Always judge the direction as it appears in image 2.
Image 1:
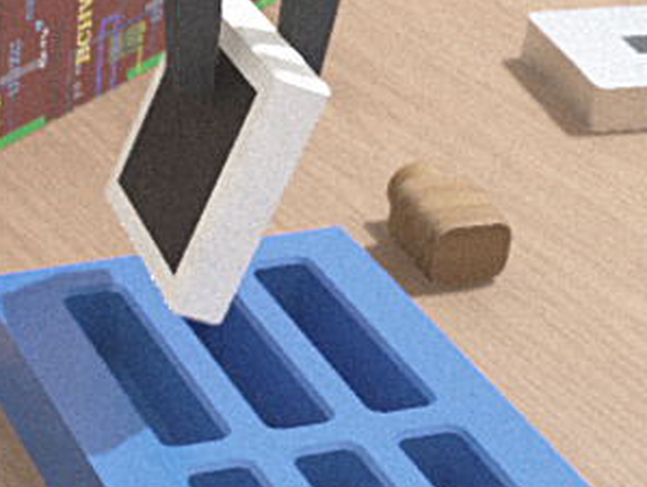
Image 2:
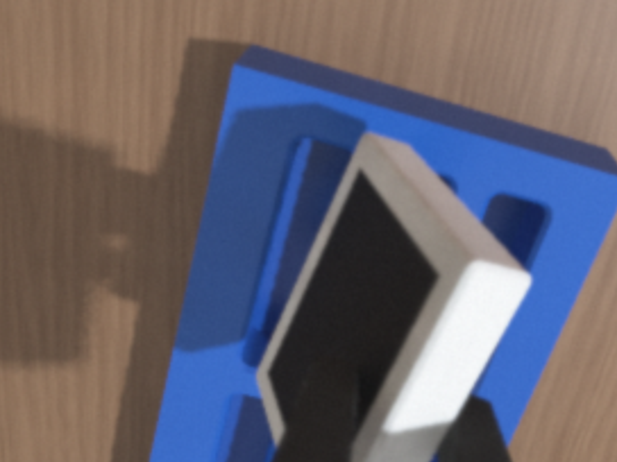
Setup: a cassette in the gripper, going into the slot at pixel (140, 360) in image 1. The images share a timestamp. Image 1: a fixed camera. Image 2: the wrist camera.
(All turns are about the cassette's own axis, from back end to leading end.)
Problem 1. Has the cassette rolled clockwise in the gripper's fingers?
Yes
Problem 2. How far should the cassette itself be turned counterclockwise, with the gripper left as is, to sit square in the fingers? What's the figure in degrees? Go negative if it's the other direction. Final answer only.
7
